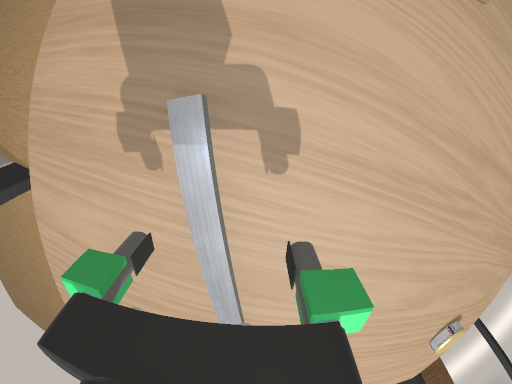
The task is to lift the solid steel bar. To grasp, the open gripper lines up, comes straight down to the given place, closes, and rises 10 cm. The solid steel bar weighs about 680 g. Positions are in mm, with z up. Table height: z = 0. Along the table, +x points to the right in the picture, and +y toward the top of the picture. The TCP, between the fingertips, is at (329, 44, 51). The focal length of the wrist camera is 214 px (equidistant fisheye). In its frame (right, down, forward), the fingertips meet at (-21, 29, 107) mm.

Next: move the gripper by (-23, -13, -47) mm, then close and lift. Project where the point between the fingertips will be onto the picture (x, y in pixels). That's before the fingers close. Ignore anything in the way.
(198, 224)

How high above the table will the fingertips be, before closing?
4 mm

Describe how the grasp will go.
It swings in the fingers, since they grip too far from its center of mass.

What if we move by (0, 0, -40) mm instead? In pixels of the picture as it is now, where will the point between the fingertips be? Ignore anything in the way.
(225, 214)

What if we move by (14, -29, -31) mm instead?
(246, 256)

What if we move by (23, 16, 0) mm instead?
(261, 221)

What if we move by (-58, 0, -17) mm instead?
(135, 226)

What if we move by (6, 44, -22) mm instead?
(229, 154)

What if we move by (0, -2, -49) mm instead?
(227, 211)
